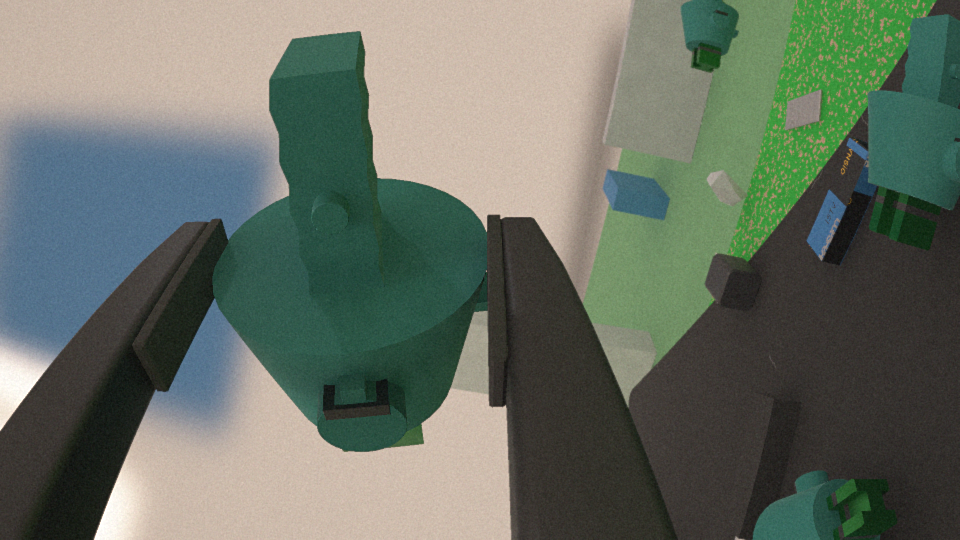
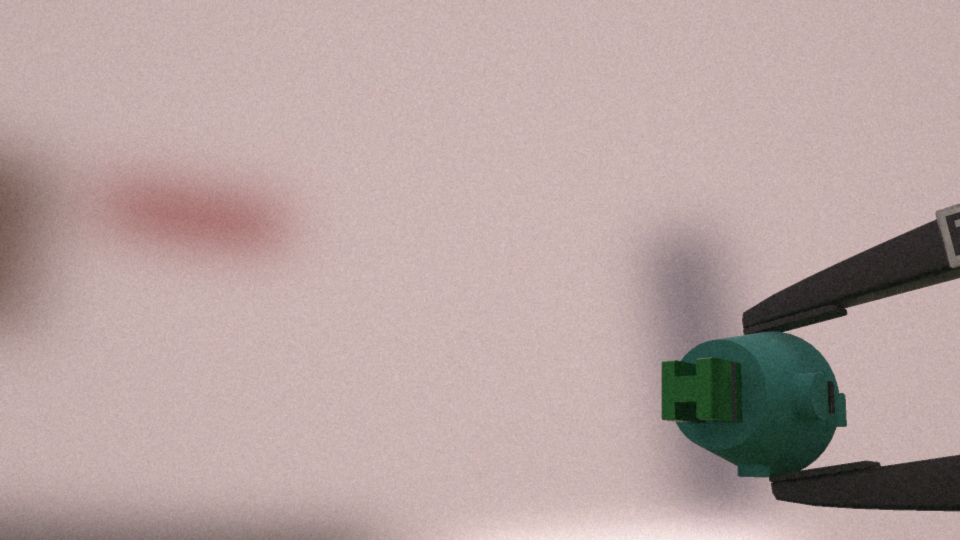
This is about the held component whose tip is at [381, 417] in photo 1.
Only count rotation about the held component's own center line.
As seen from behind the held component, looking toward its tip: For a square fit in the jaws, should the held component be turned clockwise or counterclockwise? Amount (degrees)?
Clockwise, 9°
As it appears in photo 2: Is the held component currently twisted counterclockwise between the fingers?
No
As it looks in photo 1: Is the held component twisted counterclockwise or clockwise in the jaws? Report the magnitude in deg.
Counterclockwise, 9°
